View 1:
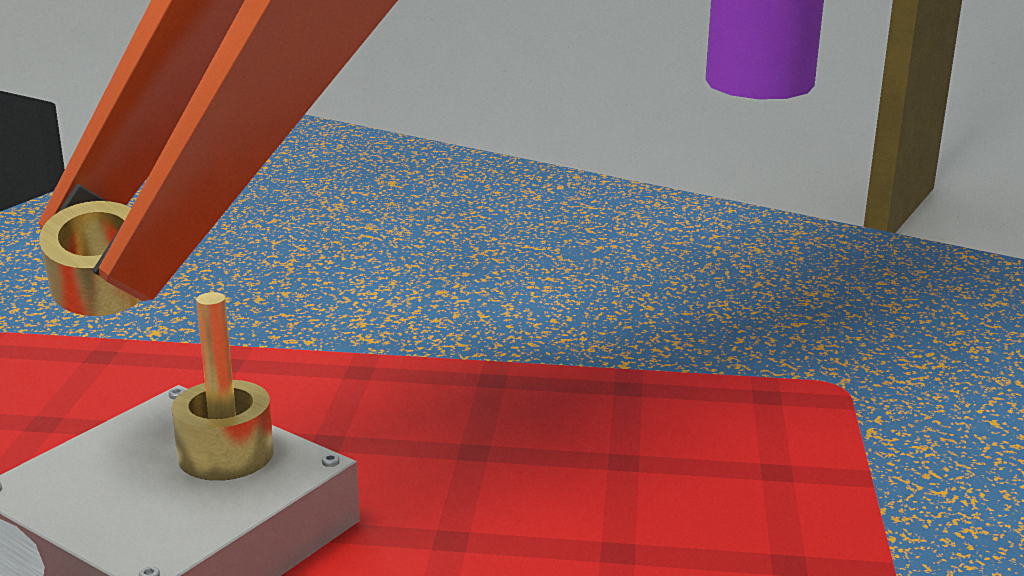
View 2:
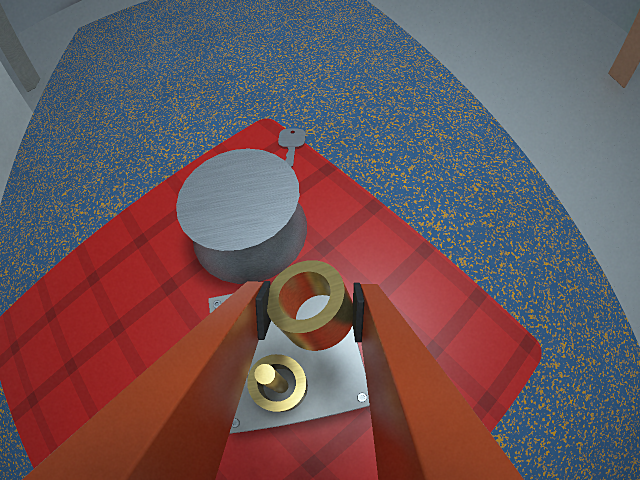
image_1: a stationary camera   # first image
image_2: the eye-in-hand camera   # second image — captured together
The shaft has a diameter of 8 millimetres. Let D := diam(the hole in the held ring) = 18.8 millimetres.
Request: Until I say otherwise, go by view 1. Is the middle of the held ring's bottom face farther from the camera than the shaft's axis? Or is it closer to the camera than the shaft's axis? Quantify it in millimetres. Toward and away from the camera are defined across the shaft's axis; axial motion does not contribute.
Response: 9 mm farther
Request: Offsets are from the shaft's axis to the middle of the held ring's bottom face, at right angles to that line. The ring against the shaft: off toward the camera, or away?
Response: away
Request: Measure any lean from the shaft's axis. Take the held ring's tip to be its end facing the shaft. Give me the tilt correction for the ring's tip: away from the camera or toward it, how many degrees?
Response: Toward the camera, 18°
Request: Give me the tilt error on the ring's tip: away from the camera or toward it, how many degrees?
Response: Away from the camera, 18°
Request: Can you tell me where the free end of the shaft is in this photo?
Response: (210, 298)
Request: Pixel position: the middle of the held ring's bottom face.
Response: (102, 282)
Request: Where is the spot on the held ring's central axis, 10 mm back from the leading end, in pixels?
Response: (97, 255)
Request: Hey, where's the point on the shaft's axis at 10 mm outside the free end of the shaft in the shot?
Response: (207, 266)
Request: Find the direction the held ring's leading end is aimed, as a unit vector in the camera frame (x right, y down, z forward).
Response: [-0.07, 0.74, 0.67]
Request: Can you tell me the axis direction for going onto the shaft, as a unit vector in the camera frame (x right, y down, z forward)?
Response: [-0.01, 0.91, 0.42]
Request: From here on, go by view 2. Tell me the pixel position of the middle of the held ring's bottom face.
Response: (318, 316)
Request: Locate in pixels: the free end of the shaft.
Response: (264, 374)
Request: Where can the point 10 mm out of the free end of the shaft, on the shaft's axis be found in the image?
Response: (260, 370)
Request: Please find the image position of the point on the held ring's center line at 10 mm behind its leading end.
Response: (310, 305)
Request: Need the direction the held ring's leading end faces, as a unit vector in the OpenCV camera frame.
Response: [0.30, 0.61, 0.73]
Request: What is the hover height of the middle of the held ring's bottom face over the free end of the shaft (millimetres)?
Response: 4
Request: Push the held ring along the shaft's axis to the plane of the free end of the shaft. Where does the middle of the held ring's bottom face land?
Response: (318, 319)
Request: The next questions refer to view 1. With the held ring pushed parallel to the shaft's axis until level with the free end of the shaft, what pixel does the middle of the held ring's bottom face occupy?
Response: (104, 296)
